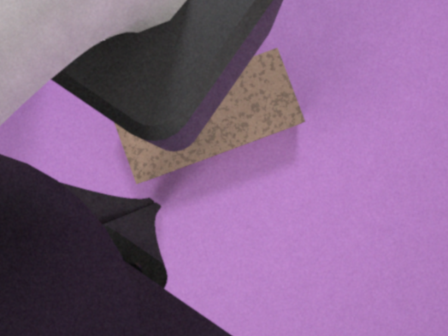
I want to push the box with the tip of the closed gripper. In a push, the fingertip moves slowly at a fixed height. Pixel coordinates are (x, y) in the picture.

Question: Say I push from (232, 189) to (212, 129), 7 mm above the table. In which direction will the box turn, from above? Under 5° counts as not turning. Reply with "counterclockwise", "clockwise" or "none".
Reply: none
